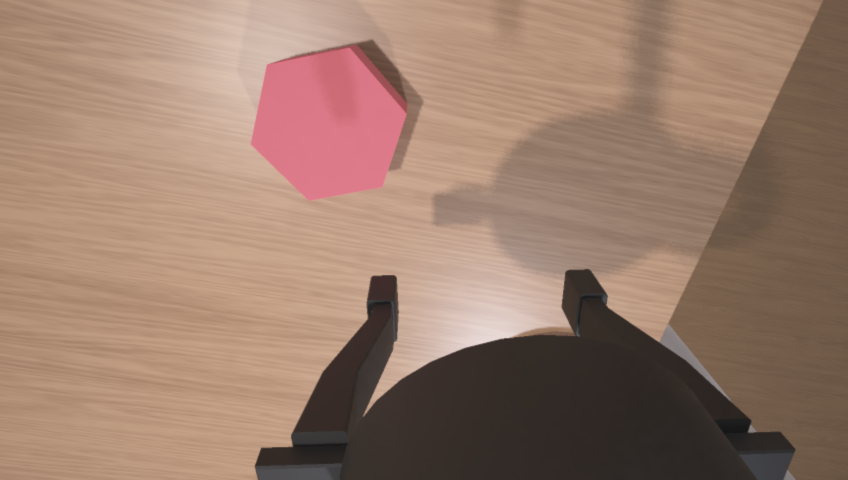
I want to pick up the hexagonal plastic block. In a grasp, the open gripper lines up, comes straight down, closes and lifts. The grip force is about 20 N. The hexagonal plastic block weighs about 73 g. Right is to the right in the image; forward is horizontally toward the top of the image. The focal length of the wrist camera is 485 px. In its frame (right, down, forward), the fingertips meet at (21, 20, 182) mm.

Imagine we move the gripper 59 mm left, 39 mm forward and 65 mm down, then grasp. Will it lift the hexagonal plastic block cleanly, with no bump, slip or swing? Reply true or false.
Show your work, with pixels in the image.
Open fingertips: (272, 149) and (407, 145)
Their height above the table: 17 mm
Way in: a finger hits the hexagonal plastic block at (250, 144).
Answer: false

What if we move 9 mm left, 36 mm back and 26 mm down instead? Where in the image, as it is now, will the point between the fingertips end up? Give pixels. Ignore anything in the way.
(448, 331)

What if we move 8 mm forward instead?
(481, 274)

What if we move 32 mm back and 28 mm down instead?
(469, 321)

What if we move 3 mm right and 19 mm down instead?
(482, 267)
